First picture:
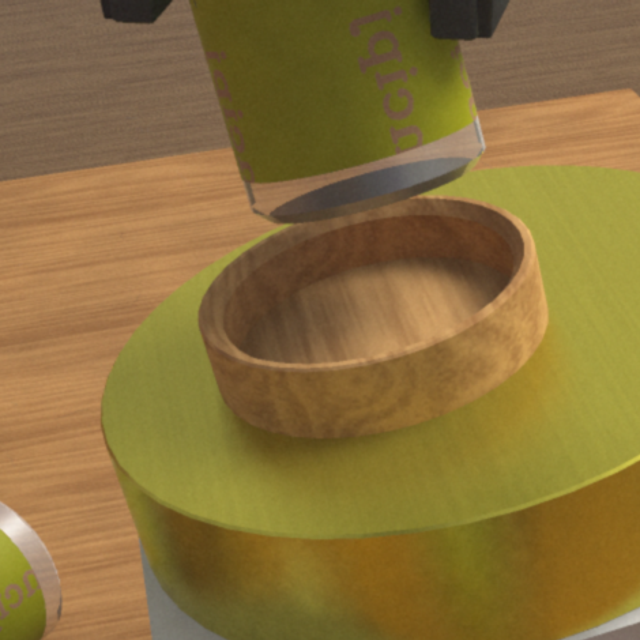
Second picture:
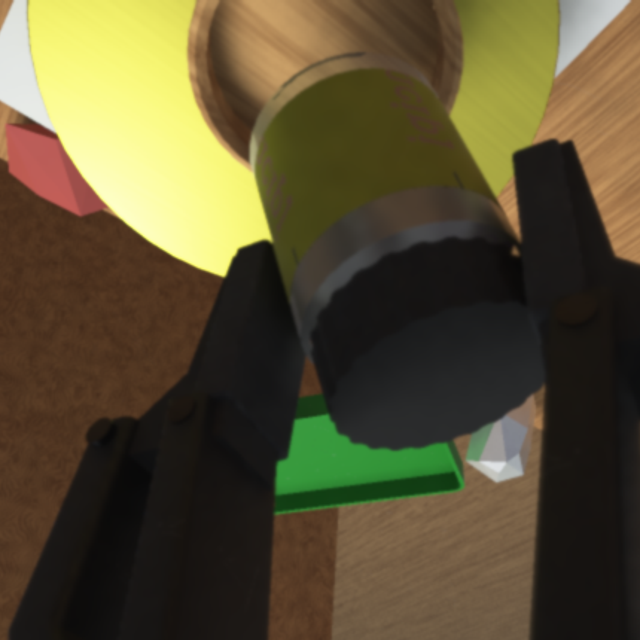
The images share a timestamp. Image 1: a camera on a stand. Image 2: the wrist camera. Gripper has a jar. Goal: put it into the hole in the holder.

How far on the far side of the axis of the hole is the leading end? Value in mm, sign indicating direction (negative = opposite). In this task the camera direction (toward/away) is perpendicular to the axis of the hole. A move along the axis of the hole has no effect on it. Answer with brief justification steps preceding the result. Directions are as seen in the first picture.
The first picture: leading end at (371, 189), hole at (364, 275)
The second picture: leading end at (344, 139), hole at (326, 73)
Let g be the gap along the axis, d the offset away from the first picture's camera, and s the offset to the right in the first picture
s ≈ 4.3 mm
In the first picture it looks 12.6 mm out along the axis: 0.89 g + 0.45 d = 12.6
In the second picture it looks 2.3 mm across the axis (right is positive): 0.69 d - 0.73 s = 2.3
Solving: g = 10.2 mm, d = 7.9 mm
So: 7.9
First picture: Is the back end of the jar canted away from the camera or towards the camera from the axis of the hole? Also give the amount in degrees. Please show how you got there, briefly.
If it were straight, the jar would be seen about 65° from end-on
It's seen about 80° from end-on
Its back end leans 80 - 65 = 15° away from the camera, so its leading end points towards the camera
So: 15° away
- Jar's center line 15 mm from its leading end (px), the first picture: (345, 95)
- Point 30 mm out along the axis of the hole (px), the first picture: (317, 97)
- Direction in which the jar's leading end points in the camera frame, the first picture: [0.25, 0.92, 0.29]
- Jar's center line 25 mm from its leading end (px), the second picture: (381, 227)
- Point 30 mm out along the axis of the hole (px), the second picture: (333, 148)
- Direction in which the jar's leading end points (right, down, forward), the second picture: [-0.26, -0.79, 0.56]
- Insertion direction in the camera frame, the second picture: [-0.06, -0.71, 0.71]
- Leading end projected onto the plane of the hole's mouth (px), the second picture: (342, 116)
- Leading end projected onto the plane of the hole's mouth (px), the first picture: (385, 246)
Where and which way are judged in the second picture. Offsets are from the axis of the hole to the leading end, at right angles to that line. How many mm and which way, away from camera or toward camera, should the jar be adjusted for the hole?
8.8 mm toward the camera.
